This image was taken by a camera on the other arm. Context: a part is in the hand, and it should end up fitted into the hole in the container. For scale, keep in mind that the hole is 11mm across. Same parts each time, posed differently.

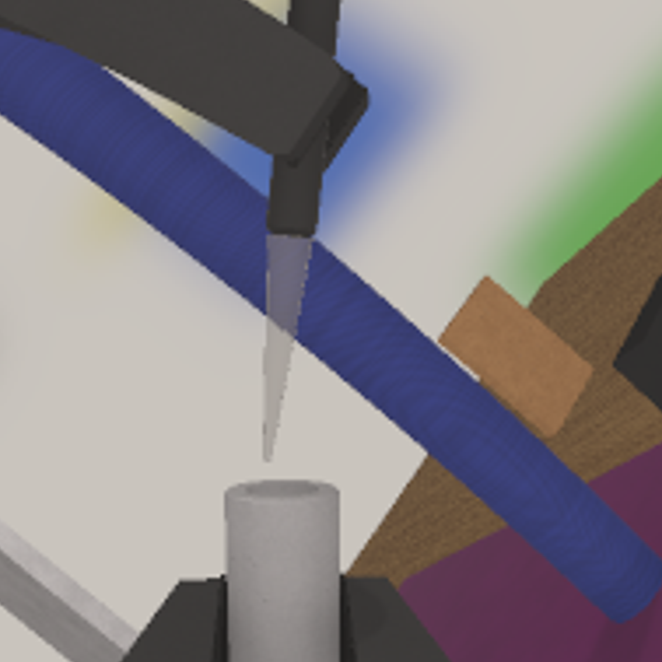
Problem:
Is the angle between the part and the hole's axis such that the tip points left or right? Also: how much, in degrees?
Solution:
Left, 6.9°
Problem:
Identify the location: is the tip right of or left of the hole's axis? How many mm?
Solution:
Left, 2.0 mm
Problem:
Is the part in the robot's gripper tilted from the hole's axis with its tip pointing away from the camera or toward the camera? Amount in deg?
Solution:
Away, 2.6°
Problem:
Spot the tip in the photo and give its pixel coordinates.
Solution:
(267, 459)
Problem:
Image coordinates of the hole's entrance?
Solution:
(281, 489)
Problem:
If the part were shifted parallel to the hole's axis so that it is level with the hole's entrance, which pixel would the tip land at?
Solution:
(267, 499)
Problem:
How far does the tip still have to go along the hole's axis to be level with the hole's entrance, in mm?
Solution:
5.7 mm

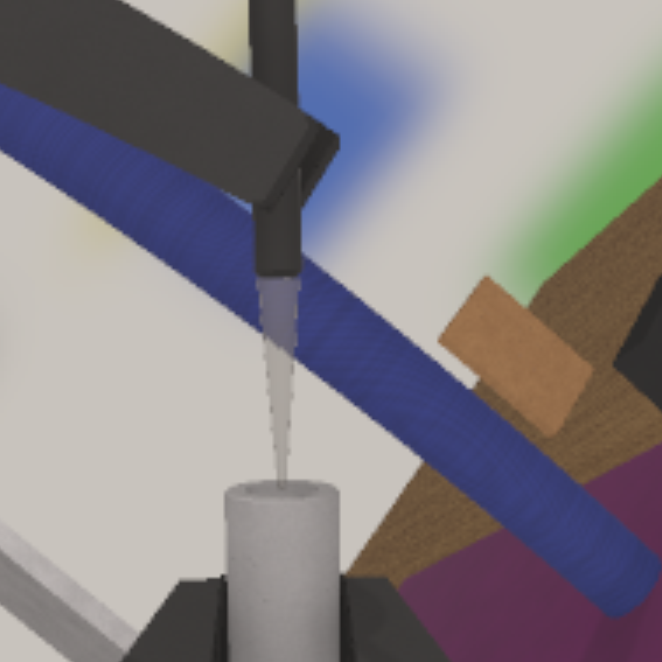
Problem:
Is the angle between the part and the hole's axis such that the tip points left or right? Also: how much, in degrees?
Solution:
0.0°
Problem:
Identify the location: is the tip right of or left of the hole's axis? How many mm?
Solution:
0.0 mm
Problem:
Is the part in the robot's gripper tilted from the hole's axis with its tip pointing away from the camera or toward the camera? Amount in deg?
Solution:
0.0°
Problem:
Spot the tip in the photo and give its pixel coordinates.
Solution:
(281, 488)
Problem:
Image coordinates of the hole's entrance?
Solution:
(281, 489)
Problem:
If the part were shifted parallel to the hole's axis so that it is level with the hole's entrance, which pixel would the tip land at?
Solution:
(281, 489)
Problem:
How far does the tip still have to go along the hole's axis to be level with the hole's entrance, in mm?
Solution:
0.1 mm

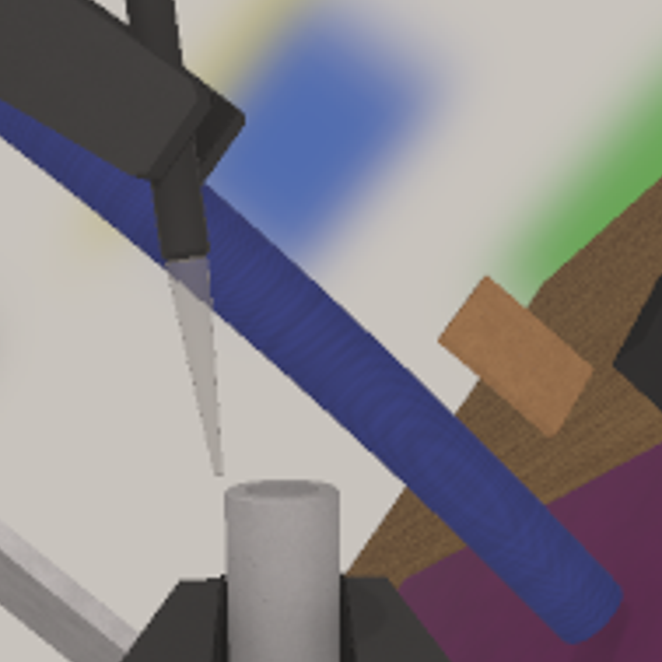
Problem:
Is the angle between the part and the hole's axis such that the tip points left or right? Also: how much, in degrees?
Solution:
Right, 7.0°
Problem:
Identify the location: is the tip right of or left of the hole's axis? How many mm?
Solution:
Left, 9.0 mm
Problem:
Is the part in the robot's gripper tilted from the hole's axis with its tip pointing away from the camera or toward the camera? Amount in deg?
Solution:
Toward, 0.7°
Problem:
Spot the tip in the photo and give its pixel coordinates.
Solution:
(218, 475)
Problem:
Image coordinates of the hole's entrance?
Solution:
(281, 489)
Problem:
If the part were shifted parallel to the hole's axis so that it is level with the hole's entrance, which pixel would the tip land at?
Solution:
(219, 496)
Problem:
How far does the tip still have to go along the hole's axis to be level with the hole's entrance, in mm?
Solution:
3.0 mm
